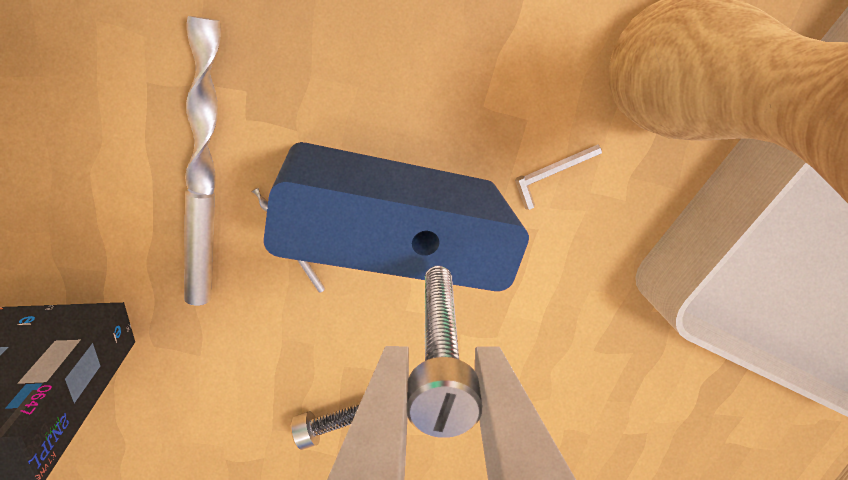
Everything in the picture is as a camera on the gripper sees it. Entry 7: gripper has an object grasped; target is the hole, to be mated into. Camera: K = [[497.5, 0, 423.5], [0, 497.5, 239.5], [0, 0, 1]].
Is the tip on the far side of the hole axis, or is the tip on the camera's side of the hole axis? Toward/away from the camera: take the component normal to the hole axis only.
far side
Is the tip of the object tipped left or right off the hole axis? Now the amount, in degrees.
right, 6°
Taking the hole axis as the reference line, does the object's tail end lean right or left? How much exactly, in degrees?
left, 6°
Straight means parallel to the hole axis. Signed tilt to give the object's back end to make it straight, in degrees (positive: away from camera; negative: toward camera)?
+2°
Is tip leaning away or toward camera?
away
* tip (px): [438, 276]
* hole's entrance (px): [425, 243]
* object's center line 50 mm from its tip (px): [443, 402]
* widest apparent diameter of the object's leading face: 26 px
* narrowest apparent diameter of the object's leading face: 22 px
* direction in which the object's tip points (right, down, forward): [0.00, -0.44, 0.90]
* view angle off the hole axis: 27°
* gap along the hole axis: 10.5 mm
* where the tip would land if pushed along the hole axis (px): [433, 259]
